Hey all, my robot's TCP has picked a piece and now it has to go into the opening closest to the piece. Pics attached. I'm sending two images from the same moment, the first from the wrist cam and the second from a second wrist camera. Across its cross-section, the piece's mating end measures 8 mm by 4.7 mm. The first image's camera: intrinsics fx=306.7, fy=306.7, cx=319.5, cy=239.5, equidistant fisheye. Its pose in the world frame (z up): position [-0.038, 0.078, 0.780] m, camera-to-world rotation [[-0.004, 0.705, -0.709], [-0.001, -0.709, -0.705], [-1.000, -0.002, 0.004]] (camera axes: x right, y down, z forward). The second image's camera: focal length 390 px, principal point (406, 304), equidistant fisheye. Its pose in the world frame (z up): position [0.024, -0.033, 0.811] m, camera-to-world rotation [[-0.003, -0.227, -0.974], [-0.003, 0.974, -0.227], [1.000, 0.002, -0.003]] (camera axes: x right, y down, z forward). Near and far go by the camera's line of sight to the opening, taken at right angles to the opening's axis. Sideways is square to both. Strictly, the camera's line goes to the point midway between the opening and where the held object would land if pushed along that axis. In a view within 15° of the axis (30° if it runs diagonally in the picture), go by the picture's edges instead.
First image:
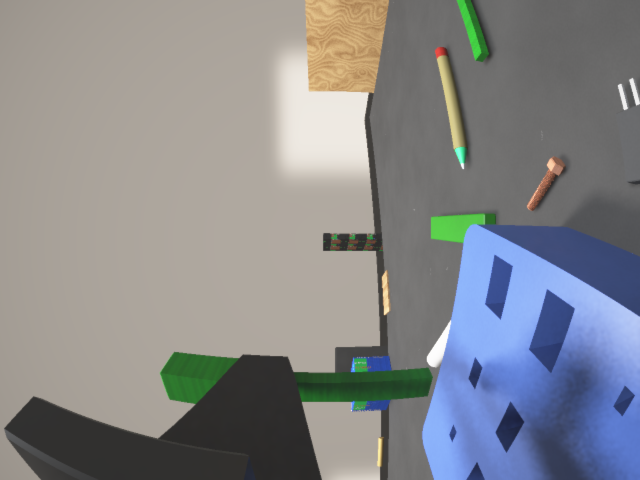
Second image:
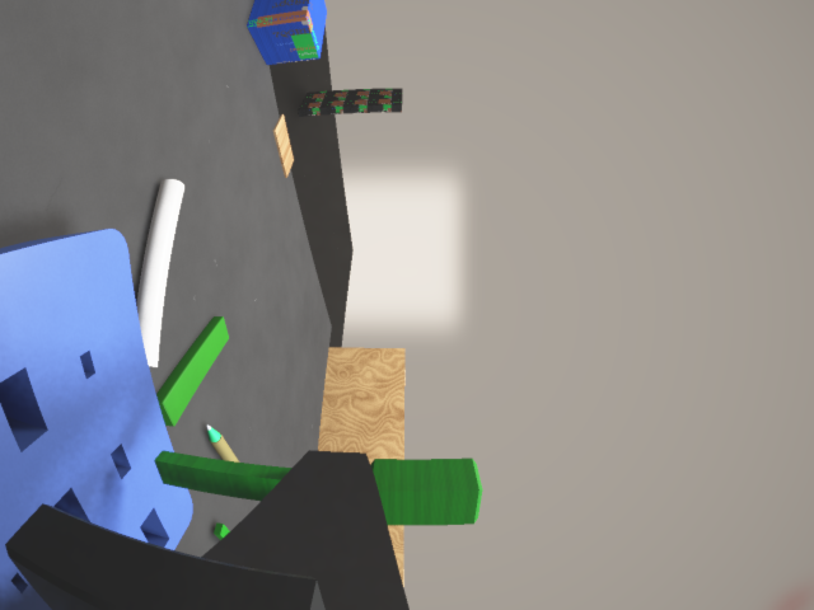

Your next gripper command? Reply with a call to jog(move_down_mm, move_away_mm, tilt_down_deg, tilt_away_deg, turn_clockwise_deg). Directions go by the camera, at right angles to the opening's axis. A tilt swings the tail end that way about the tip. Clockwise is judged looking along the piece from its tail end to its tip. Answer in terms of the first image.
jog(-0.8, -1.1, 0, 0, 0)

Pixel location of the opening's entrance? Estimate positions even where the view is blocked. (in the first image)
(475, 373)

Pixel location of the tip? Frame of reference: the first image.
(428, 382)

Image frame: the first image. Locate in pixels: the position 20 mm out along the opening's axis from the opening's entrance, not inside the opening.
(416, 380)

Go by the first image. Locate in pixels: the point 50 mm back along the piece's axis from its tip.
(261, 385)

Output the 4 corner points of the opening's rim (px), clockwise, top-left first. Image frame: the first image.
(475, 356), (482, 367), (474, 389), (468, 378)

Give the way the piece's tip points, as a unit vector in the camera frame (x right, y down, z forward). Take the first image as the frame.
[1.00, 0.00, 0.00]

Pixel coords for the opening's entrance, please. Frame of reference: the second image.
(121, 461)

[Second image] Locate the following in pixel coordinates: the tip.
(162, 467)

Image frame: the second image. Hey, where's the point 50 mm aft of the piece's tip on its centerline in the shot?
(345, 490)

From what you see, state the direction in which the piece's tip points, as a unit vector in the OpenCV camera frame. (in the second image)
[-1.00, 0.00, 0.00]

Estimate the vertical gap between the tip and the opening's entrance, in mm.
16 mm

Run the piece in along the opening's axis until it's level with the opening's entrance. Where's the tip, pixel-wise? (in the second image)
(120, 457)

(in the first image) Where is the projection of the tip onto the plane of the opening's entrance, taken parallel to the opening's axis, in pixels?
(473, 376)

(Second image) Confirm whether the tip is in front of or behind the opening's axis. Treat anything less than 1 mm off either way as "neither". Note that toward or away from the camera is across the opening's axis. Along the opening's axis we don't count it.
neither

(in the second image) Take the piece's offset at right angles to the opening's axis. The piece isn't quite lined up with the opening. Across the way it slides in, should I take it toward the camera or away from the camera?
away
